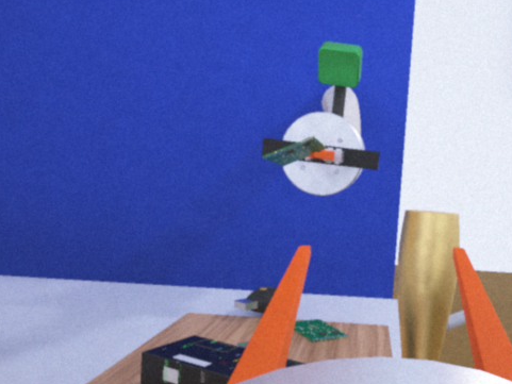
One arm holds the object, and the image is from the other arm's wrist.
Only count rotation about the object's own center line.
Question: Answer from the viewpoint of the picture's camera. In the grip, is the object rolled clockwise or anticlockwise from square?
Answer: Anticlockwise
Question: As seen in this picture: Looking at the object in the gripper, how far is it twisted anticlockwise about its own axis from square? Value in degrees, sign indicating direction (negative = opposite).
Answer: 29
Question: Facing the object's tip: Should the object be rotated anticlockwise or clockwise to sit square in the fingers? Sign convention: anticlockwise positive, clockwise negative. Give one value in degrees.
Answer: -29
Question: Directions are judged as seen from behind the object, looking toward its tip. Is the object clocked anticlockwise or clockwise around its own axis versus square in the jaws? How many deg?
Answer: 29° clockwise
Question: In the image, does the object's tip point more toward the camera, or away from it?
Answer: Toward
